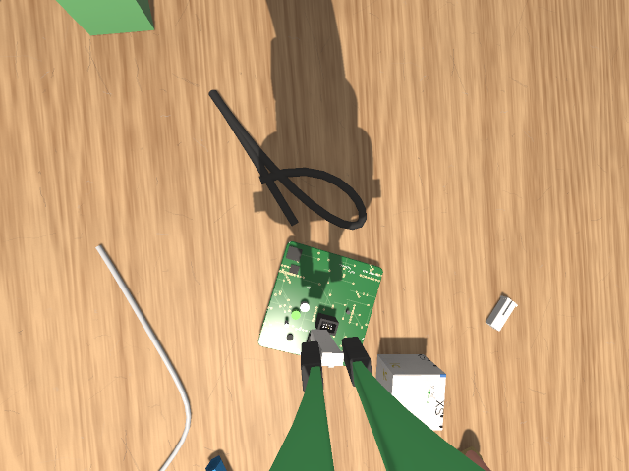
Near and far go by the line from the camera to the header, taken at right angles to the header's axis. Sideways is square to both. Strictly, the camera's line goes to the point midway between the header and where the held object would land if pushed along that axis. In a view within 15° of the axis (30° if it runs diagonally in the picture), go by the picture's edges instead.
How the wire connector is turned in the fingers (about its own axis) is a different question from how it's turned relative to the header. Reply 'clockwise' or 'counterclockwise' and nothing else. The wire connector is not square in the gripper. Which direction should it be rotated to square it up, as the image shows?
counterclockwise

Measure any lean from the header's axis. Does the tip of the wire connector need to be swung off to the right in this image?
Yes.

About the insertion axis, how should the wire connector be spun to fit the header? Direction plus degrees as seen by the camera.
CW 9°

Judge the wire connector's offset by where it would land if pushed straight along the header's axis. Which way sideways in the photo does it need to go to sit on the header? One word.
right

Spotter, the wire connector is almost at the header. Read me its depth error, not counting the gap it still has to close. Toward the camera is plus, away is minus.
+7.5 mm

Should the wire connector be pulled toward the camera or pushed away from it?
pushed

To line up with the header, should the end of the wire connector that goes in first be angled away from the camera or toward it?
away

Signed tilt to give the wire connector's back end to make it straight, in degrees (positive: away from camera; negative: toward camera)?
-5°

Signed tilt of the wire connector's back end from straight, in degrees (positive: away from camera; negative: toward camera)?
+5°
